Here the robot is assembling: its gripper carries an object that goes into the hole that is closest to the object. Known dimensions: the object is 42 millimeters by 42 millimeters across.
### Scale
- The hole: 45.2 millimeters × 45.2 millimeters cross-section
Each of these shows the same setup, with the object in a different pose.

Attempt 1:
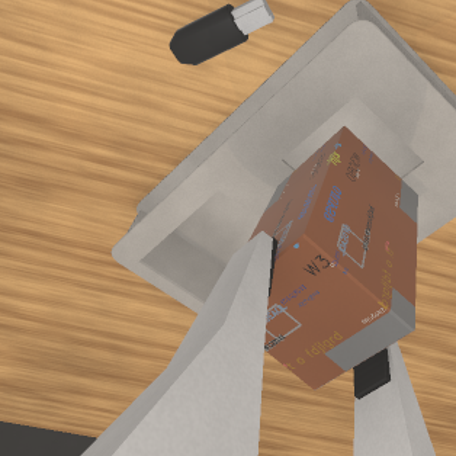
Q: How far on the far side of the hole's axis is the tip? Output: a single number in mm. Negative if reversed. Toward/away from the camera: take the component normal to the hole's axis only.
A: 3.8
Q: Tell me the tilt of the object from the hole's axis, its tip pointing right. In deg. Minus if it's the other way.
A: 10
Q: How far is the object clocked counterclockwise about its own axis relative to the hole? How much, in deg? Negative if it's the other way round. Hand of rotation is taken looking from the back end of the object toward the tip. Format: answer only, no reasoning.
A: 3
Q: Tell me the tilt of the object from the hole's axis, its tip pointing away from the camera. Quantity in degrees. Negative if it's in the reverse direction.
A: 4
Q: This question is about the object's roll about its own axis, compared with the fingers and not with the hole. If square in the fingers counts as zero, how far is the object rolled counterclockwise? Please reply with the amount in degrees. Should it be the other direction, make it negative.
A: 4
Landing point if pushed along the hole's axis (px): [345, 168]

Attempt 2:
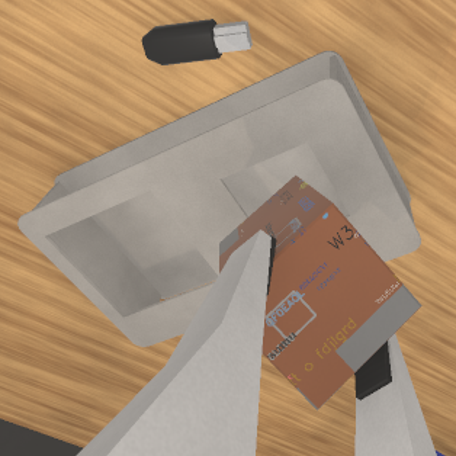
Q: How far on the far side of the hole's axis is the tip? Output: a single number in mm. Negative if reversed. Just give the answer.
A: 5.0
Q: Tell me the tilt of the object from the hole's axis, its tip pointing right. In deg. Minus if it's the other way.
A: -9
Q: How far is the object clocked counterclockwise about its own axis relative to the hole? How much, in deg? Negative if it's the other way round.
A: 12
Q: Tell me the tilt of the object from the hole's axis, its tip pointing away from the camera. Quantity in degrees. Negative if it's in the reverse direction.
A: 28
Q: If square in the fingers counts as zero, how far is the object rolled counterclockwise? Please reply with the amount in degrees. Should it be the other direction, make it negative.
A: -9
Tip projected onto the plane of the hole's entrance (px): [294, 207]

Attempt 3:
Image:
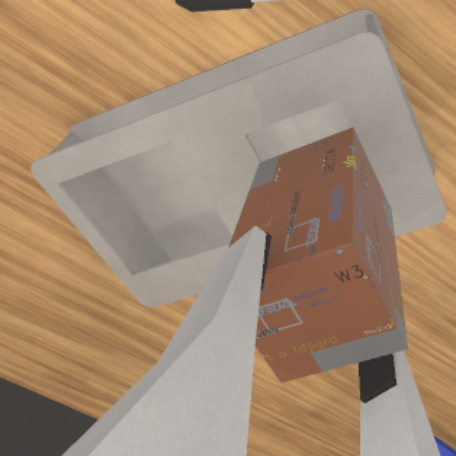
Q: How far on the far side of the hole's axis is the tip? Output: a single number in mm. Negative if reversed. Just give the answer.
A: 1.1
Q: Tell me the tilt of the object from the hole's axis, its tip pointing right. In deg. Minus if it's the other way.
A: 1
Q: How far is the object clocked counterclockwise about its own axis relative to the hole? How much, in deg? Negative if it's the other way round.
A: 1
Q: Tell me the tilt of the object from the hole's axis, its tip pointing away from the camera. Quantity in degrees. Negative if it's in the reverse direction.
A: 3
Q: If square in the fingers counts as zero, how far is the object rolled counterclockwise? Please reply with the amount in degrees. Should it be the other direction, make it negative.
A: -20
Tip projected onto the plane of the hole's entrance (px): [328, 162]

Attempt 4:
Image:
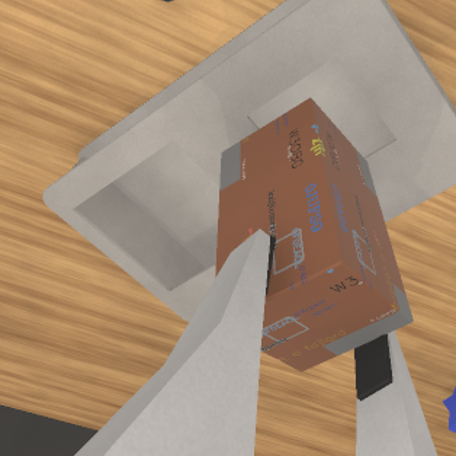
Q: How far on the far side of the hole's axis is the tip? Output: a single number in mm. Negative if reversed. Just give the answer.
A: 7.5
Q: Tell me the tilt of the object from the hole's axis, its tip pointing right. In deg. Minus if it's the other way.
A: -9
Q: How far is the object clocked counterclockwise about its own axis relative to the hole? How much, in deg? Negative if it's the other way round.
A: -1
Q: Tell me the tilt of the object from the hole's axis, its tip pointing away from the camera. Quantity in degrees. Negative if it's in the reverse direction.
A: -11
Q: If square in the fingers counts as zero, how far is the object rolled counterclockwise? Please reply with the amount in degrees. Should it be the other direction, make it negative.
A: -11
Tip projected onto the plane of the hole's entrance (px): [298, 142]

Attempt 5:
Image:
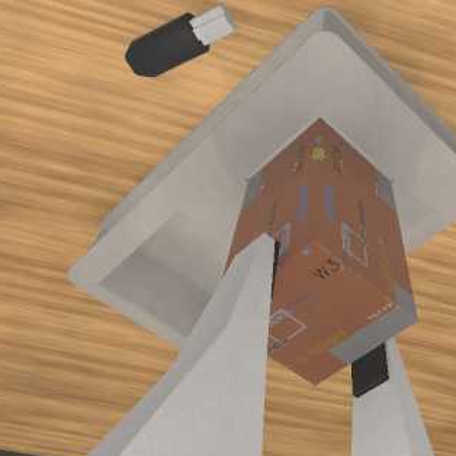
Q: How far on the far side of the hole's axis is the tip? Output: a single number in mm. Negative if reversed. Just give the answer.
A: 0.0
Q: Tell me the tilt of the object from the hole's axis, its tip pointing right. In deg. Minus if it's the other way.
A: 0
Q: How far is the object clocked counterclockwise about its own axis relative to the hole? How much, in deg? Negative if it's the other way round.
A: 0
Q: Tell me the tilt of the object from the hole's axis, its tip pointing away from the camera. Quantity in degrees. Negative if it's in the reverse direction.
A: 0
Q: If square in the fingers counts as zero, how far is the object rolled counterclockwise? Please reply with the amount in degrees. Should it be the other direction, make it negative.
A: 0
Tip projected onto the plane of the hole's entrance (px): [319, 179]

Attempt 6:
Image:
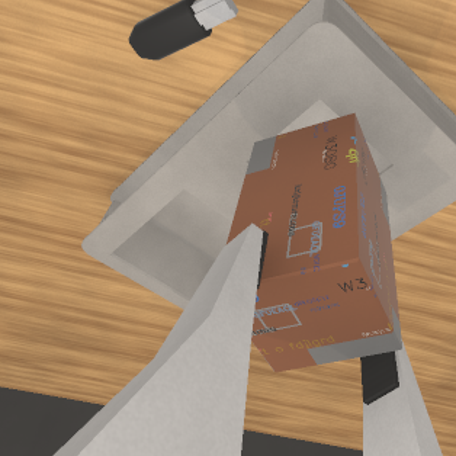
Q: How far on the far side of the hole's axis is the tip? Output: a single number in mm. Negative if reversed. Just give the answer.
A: -4.5
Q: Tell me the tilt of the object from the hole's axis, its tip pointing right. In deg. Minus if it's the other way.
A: 0
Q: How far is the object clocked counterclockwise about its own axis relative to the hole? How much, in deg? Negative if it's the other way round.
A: -24
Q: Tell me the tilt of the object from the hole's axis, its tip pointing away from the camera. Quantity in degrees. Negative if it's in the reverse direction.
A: 0
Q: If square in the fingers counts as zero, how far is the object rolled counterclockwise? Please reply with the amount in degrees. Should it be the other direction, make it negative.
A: -24
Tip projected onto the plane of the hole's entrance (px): [323, 155]
